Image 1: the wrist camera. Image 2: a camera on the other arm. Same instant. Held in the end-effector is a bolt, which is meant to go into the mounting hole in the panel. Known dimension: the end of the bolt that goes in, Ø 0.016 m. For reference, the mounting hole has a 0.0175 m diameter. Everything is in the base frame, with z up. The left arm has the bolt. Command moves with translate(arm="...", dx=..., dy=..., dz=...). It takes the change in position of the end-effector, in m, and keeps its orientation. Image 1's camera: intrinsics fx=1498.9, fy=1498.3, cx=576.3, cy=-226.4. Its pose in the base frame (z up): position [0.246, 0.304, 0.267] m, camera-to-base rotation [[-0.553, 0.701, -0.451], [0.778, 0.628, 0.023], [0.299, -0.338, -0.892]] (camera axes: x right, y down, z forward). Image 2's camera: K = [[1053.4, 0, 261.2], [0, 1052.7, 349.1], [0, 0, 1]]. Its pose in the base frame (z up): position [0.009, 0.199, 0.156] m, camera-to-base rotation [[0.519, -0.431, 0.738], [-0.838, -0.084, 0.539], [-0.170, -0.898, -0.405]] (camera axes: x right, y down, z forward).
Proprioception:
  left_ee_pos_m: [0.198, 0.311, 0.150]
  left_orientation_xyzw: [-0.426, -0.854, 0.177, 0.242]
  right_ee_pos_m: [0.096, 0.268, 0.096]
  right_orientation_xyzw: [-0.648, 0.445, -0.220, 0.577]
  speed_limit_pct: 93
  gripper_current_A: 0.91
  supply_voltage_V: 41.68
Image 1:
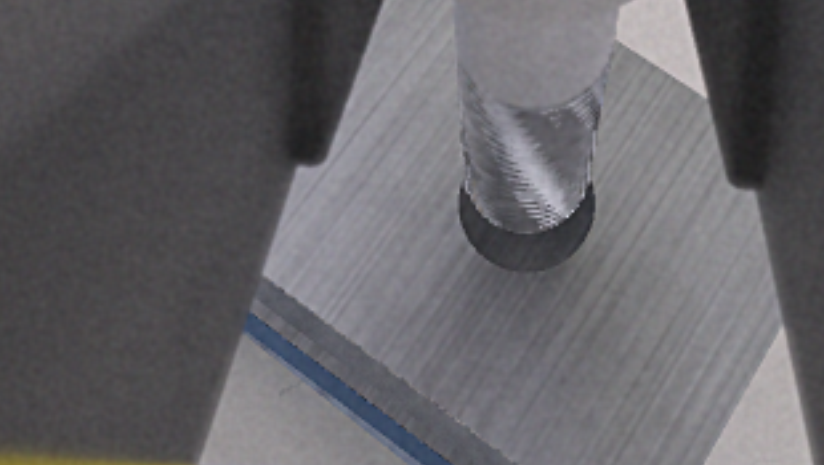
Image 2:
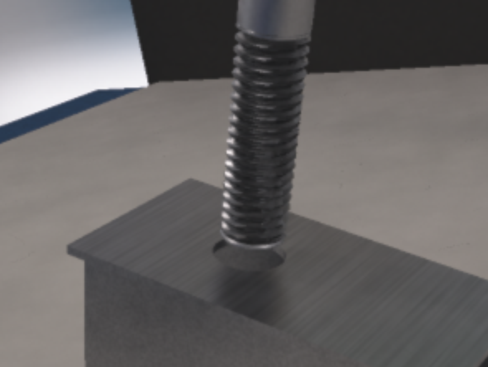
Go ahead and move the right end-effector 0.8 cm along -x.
translate(arm="right", dx=-0.008, dy=0.000, dz=0.000)
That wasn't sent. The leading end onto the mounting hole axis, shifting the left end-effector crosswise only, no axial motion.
translate(arm="left", dx=0.002, dy=0.001, dz=0.000)
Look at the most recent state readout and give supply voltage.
41.68 V
